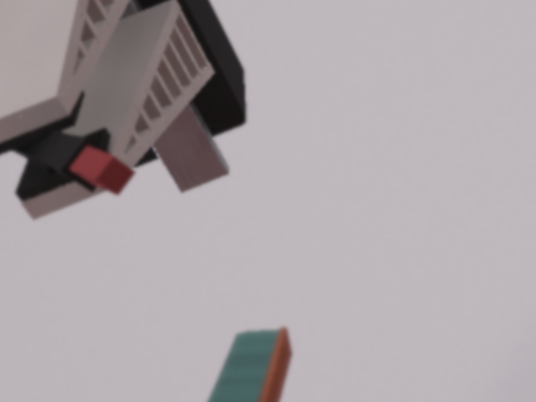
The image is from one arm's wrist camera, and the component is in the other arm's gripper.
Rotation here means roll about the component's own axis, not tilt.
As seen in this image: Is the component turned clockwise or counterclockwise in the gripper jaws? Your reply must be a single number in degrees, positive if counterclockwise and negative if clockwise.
20
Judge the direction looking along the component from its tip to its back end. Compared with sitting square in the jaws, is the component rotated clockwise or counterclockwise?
counterclockwise
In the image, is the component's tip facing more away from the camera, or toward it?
toward
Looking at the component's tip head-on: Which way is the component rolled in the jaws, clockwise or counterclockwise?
counterclockwise
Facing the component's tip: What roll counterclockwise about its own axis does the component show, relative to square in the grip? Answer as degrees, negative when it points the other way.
20
